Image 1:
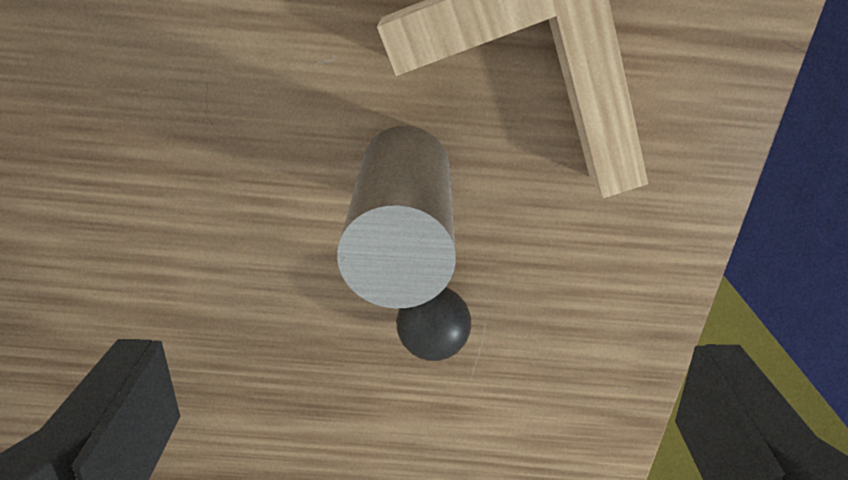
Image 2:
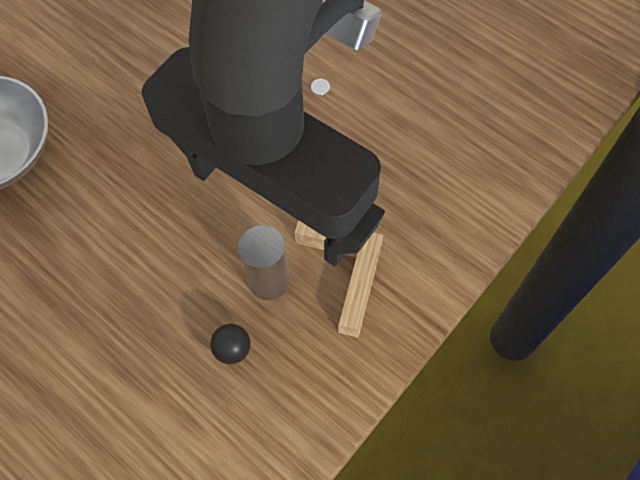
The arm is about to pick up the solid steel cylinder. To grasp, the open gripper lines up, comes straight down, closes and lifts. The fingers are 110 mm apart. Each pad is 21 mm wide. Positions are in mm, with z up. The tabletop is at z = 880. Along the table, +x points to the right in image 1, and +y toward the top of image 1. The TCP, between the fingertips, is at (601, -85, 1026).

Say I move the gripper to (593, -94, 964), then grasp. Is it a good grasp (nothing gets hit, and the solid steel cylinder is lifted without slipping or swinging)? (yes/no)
no

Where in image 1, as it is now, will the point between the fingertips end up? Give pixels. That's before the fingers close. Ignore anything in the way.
(400, 269)

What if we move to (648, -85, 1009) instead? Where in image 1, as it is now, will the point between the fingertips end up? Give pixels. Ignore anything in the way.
(620, 335)

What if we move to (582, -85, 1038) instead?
(329, 424)

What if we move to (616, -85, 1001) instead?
(484, 315)

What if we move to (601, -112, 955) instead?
(428, 300)
